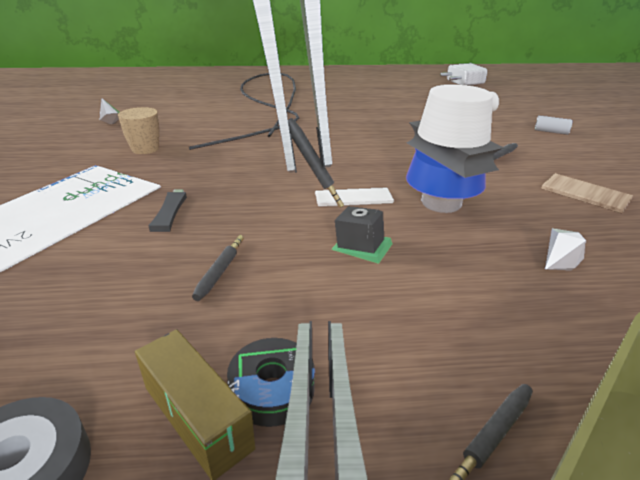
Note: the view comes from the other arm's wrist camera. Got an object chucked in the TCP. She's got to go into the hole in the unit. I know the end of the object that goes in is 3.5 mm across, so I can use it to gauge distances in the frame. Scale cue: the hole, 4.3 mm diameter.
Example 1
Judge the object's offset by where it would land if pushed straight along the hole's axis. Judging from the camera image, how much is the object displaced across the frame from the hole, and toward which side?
9.4 mm toward the left

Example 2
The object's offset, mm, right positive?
-9.4 mm

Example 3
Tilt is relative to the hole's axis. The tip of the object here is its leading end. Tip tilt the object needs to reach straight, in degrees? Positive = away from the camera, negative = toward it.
+3.4°

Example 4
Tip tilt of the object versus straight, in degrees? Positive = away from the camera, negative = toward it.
-3.4°

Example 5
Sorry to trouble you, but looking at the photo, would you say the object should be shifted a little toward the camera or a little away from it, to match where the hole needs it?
toward

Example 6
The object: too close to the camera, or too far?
Too far

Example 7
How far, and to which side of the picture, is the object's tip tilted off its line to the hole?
24.6° to the right

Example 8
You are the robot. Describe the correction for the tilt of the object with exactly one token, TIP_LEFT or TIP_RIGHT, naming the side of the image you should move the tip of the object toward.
TIP_LEFT

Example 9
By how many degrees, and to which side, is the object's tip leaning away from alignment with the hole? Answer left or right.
24.6 degrees, right
